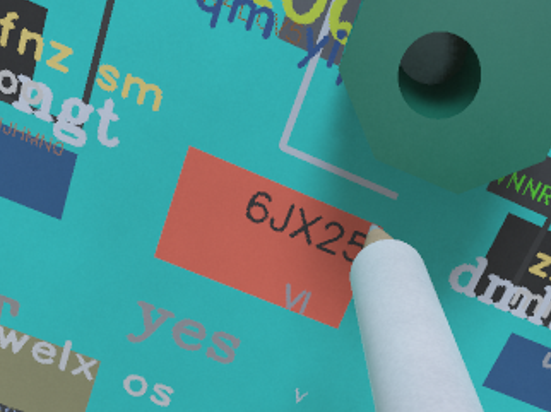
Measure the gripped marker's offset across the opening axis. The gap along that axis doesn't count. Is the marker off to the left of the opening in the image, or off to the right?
It's off to the left.
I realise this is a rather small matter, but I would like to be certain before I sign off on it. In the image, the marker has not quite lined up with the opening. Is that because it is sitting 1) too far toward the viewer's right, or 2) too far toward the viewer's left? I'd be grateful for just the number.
2
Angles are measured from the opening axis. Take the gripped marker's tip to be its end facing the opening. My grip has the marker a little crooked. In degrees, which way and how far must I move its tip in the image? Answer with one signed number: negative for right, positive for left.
-7°
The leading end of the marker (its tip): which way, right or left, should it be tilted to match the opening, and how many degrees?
Right, 7°
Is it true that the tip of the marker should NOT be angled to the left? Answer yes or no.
yes
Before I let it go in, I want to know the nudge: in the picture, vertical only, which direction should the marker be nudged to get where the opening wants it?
Up
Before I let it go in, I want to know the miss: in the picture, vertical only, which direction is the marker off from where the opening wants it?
Down
